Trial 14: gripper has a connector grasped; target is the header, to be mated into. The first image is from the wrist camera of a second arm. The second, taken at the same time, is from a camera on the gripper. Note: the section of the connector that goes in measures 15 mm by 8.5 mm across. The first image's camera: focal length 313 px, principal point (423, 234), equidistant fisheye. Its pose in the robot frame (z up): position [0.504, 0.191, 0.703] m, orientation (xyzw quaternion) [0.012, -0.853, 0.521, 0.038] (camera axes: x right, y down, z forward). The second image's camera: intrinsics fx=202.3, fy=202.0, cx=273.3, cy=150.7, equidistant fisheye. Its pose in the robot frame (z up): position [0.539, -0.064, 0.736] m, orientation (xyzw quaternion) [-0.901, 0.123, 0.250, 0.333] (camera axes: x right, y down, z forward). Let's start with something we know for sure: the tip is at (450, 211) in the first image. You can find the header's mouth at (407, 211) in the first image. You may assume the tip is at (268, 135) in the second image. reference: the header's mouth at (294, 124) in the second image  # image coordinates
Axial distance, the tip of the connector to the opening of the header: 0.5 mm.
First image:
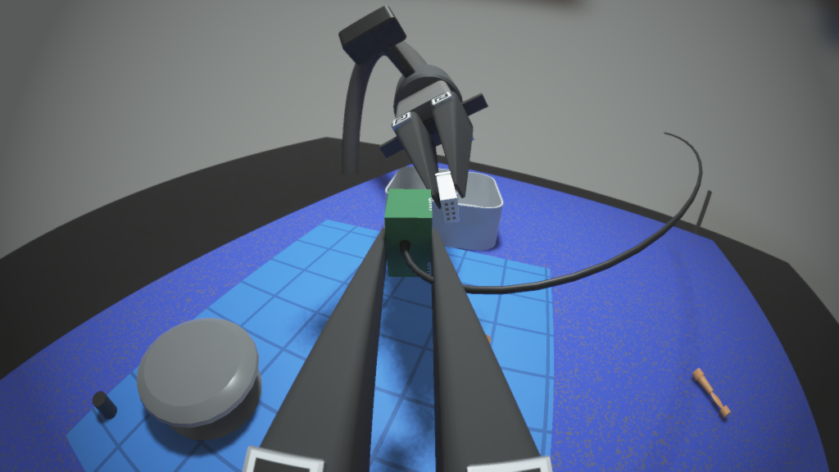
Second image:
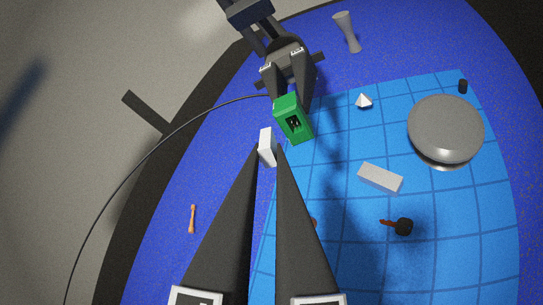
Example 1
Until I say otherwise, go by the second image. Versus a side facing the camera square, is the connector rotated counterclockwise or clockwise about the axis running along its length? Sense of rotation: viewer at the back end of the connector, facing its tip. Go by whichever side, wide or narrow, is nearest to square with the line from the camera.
counterclockwise

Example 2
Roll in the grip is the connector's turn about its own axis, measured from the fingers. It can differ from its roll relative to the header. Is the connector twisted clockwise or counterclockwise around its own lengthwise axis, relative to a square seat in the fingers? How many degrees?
counterclockwise, 19°

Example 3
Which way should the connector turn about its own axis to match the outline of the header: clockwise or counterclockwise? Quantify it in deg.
counterclockwise, 11°

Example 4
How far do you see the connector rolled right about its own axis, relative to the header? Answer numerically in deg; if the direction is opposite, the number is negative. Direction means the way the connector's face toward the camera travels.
+11

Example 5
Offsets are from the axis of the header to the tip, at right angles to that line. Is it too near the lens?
No

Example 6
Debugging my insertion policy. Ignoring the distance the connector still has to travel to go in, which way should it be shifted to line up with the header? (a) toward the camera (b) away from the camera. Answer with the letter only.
a

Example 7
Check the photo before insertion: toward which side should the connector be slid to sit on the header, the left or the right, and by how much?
The right, 19 mm
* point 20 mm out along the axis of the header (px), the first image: (408, 192)
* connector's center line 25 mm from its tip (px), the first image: (445, 186)
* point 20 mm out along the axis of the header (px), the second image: (296, 141)
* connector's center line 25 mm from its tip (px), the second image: (267, 156)
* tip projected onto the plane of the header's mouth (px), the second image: (269, 135)
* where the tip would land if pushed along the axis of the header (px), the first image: (450, 211)
